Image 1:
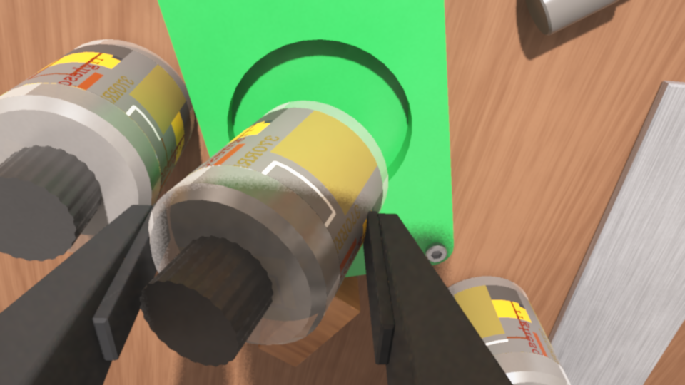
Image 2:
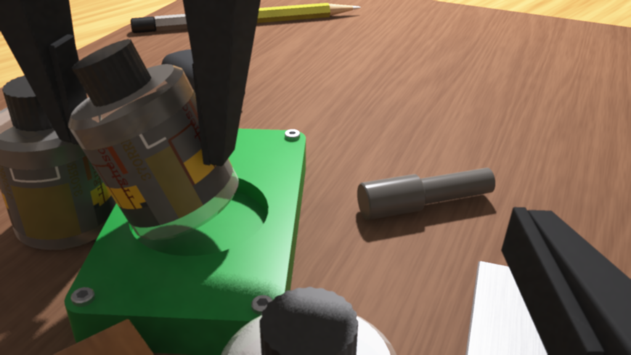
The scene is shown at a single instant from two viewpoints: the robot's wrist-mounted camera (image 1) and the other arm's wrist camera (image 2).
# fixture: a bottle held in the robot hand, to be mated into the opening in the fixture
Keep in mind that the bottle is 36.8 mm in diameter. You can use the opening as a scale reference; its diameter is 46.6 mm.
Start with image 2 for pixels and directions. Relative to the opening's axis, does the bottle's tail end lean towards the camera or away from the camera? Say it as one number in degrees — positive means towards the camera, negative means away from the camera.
-9
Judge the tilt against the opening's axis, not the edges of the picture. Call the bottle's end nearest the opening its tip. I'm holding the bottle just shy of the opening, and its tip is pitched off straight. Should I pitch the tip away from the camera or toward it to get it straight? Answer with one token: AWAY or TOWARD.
AWAY
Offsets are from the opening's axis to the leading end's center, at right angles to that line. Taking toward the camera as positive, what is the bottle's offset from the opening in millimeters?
6.0 mm
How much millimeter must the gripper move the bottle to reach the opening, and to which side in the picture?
3.2 mm to the right
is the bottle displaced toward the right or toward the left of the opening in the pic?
toward the left
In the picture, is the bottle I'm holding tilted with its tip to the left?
No
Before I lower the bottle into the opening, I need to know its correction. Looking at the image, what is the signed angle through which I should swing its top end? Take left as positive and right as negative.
-20°
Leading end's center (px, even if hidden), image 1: [319, 168]
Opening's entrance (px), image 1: [320, 132]
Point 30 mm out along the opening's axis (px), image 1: [319, 195]
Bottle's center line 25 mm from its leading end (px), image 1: [273, 222]
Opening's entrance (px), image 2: [199, 210]
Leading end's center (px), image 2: [189, 207]
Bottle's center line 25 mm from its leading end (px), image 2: [152, 142]
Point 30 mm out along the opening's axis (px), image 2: [190, 133]
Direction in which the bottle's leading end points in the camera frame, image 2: [0.36, 0.82, 0.45]
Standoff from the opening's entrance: 0.63 cm
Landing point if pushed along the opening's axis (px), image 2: [191, 222]
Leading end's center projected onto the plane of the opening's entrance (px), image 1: [319, 156]
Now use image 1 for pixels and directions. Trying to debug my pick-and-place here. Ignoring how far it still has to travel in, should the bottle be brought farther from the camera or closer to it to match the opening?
Closer
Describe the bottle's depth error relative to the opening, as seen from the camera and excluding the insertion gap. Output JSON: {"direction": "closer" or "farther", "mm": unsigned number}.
{"direction": "farther", "mm": 6.8}
